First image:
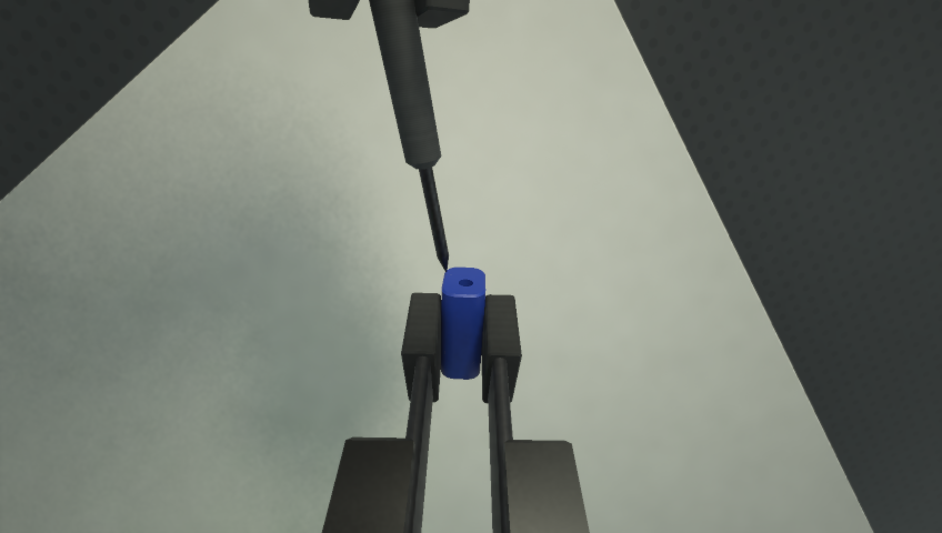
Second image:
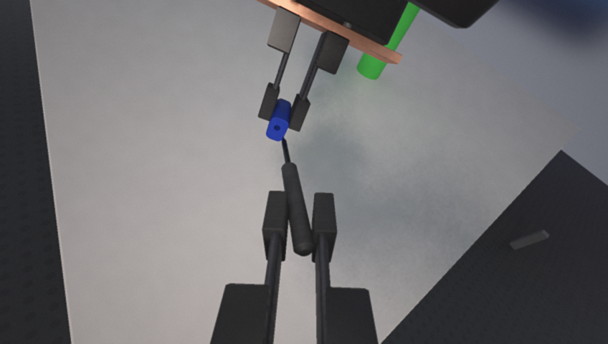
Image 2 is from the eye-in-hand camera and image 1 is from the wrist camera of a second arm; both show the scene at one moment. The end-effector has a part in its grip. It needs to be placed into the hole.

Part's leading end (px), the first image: (446, 271)
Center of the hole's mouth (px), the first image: (465, 282)
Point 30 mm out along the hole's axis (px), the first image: (470, 182)
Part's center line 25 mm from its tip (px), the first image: (430, 194)
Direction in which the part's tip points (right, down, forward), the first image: [0.13, 0.85, 0.51]
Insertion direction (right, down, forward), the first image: [-0.04, 0.90, 0.44]
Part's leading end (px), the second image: (283, 137)
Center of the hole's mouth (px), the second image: (277, 127)
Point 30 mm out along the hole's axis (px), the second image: (271, 154)
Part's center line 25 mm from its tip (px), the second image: (287, 158)
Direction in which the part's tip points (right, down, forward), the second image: [-0.17, -0.65, 0.74]
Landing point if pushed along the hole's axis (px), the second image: (283, 136)
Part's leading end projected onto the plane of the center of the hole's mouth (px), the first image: (446, 274)
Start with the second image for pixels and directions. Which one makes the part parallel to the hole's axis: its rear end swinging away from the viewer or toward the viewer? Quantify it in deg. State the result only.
3° away
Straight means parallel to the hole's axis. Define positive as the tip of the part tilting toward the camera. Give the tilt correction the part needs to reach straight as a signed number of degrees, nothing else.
3
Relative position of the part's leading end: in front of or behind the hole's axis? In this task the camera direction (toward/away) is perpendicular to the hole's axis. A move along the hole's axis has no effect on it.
Behind
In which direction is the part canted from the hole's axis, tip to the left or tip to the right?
Left
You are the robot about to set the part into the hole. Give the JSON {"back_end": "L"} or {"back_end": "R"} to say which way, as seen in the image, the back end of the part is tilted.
{"back_end": "R"}
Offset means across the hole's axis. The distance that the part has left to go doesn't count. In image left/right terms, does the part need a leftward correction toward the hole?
Yes
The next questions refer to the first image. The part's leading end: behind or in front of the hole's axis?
Behind
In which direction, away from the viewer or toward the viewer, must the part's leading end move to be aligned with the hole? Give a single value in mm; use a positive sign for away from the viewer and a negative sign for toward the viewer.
-5
